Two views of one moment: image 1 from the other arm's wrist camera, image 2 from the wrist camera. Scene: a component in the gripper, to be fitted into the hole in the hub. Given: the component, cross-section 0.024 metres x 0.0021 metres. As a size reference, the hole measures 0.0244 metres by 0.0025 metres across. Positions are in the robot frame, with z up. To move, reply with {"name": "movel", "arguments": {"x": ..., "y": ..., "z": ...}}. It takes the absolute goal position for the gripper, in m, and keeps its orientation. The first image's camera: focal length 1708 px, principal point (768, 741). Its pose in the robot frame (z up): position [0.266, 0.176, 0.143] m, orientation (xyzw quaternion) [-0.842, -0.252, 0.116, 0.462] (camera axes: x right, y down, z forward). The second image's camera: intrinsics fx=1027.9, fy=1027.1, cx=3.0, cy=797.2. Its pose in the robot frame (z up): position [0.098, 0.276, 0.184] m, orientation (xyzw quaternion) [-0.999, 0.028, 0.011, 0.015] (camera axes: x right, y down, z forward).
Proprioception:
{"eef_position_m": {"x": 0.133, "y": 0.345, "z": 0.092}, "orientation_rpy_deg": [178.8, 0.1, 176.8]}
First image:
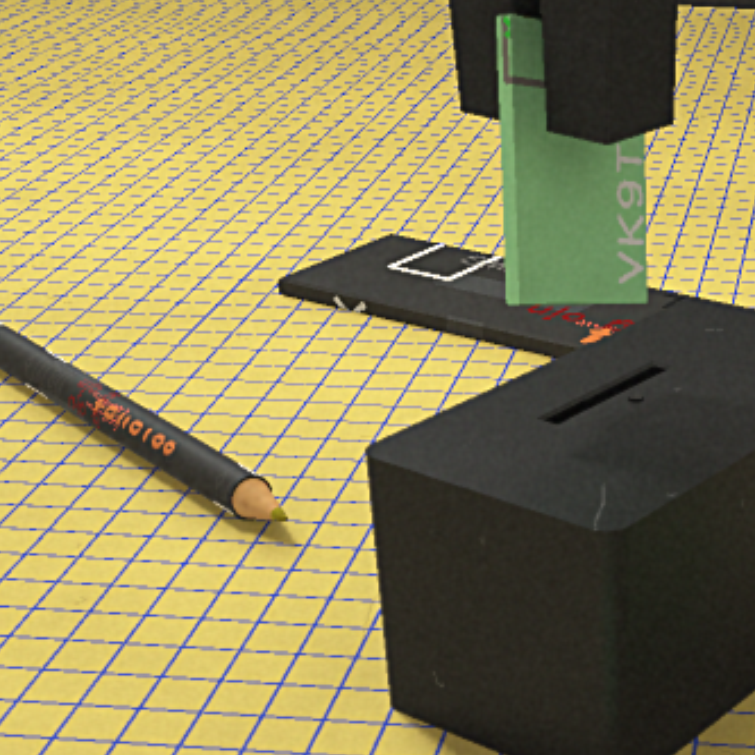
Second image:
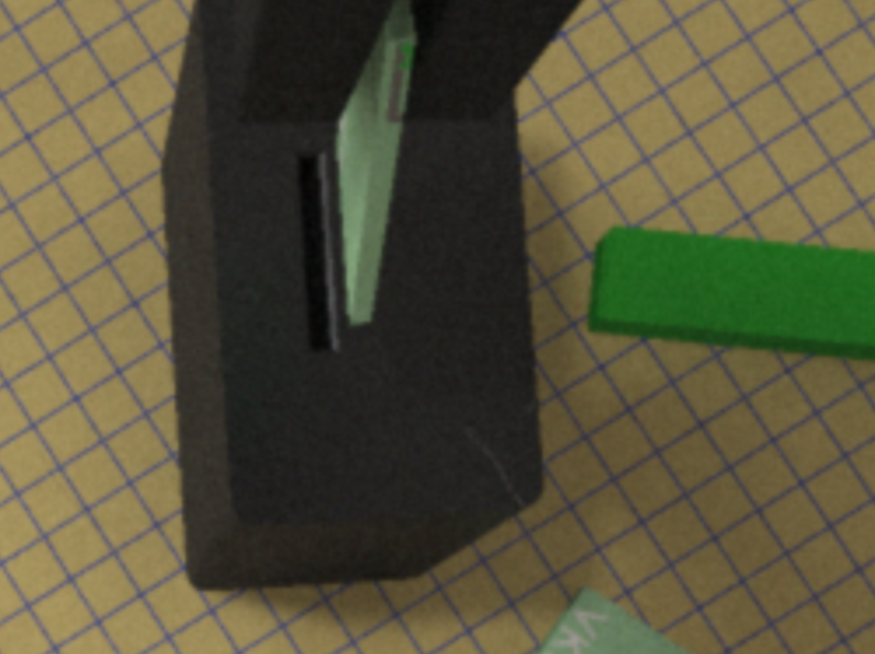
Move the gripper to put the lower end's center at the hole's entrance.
{"name": "movel", "arguments": {"x": 0.133, "y": 0.350, "z": 0.079}}
